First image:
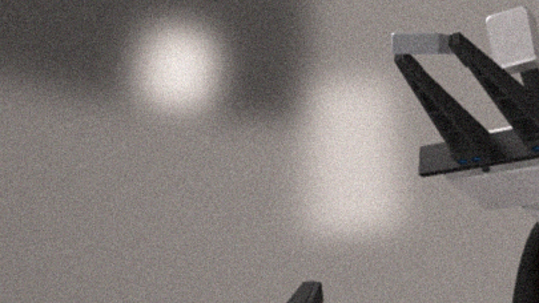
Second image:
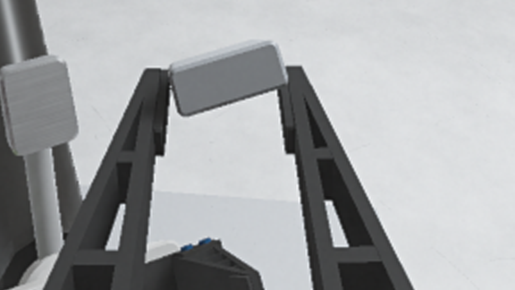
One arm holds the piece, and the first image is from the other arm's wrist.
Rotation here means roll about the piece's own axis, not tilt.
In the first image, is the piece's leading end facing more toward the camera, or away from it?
Toward

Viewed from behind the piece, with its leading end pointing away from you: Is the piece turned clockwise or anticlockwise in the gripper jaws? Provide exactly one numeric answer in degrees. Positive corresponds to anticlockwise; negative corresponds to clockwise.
15
